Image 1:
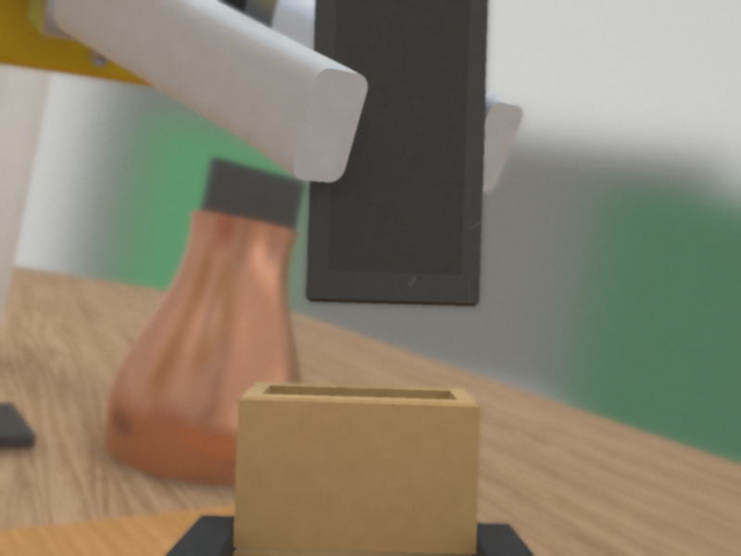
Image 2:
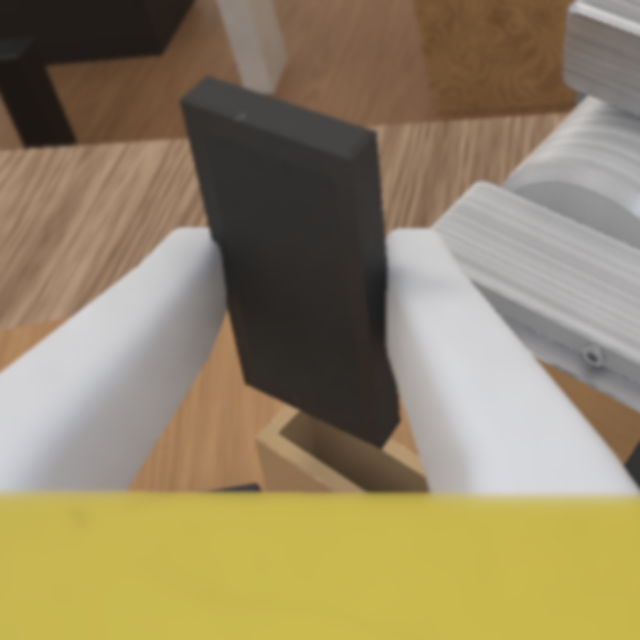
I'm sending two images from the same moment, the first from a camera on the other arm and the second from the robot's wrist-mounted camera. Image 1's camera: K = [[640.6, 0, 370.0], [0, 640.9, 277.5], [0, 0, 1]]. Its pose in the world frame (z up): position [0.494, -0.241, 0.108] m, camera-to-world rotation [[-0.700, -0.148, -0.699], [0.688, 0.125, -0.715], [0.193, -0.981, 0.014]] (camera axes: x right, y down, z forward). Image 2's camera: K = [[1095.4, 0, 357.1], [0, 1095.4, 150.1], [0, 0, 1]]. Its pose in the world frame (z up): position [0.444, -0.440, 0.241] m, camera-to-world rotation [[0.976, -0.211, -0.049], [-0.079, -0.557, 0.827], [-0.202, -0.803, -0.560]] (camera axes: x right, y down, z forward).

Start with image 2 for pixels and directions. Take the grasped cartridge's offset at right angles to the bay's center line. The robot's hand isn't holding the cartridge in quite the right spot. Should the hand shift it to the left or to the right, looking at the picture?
It should shift it to the right.

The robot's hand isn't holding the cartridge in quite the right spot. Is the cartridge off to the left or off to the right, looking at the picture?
It's off to the left.

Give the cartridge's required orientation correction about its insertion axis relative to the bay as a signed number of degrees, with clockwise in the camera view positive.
7°

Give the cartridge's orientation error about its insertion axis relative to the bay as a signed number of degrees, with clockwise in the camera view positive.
-7°

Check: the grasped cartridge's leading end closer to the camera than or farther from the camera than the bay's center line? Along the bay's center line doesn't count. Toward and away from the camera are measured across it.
Farther

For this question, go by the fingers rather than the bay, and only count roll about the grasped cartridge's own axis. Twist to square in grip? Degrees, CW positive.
-31°

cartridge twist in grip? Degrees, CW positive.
+31°
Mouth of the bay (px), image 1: (359, 392)
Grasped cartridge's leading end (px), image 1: (391, 304)
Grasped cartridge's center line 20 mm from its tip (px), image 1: (395, 179)
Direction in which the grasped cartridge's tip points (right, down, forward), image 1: [-0.03, 1.00, -0.01]
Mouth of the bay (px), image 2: (355, 458)
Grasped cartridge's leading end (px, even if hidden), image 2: (321, 404)
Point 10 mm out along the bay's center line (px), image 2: (351, 424)
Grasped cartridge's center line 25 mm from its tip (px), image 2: (305, 305)
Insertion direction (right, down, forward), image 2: [0.07, 0.76, 0.65]
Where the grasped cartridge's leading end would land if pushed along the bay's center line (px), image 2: (328, 452)
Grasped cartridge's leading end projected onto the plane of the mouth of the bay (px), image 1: (388, 391)

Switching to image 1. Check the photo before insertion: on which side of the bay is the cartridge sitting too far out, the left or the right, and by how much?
The right, 4.5 mm

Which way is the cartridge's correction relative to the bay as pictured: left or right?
Left
